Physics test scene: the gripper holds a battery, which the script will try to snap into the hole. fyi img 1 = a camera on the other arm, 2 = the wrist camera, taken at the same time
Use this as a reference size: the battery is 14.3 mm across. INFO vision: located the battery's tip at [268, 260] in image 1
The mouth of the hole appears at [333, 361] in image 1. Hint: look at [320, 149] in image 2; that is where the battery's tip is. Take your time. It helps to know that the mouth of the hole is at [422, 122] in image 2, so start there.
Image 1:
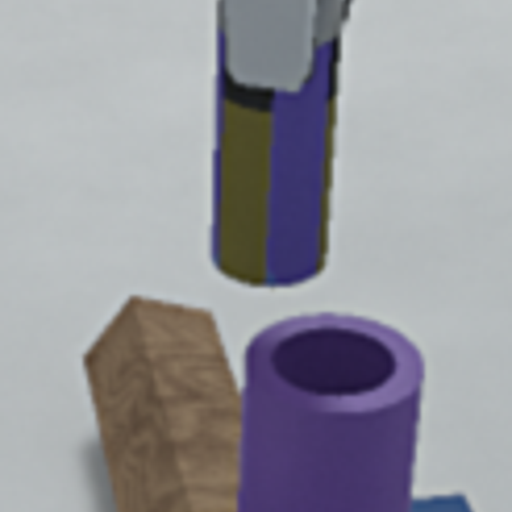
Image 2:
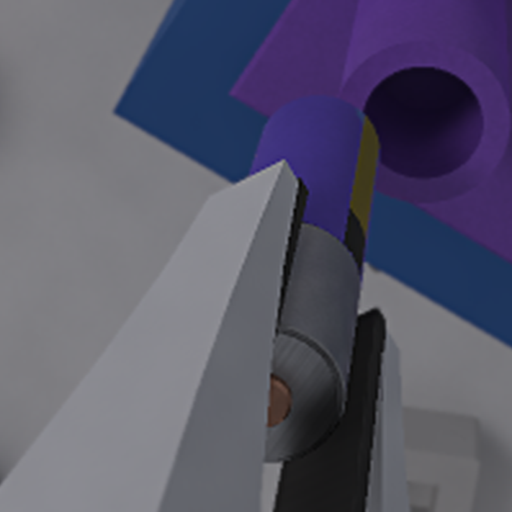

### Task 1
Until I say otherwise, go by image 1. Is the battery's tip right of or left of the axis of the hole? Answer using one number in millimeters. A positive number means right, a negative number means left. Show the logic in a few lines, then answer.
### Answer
Leading end at [268, 260], hole at [333, 361]
Gap along the axis ≈ 8.8 mm
Pushed straight in, it lands at [265, 320]
Its miss has a component of 70.2 px left
Scale that way ≈ 8.16 px/mm
Offset = 70.2 / 8.16 = 8.6 mm
=> -8.6
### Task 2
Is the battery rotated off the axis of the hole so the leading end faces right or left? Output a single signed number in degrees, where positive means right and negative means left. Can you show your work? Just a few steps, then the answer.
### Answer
Leading end at [268, 260]
20 mm back along its center line: [275, 112]
If it were straight, that would be at [275, 112]
The difference has a component of 0.0 px right
At about 8.58 px/mm, that's 0.0 / 8.58 = 0.0 mm
Its rear end leans asin(0.0 / 20) = 0° that way
=> 0
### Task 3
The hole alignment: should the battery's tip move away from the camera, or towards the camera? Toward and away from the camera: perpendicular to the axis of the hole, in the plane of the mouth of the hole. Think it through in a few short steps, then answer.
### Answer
Image 1: leading end at [268, 260], hole at [333, 361]
Image 2: leading end at [320, 149], hole at [422, 122]
Let g be the gap along the axis, d the offset away from image 1's camera, and s the offset to the right in image 1
s ≈ -8.6 mm
In image 1 it looks 11.8 mm out along the axis: 0.83 g + 0.55 d + 0.01 s = 11.8
In image 2 it looks 4.0 mm out along the axis: 0.41 g - 0.63 d - 0.65 s = 4.0
Solving: g = 8.8 mm, d = 8.3 mm
=> towards
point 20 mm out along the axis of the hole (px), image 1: [343, 216]
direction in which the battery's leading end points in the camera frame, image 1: [0.00, 0.83, 0.56]
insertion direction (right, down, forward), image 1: [0.00, 0.83, 0.56]
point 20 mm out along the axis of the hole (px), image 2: [416, 197]
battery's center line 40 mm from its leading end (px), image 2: [278, 334]
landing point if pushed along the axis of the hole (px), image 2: [326, 118]
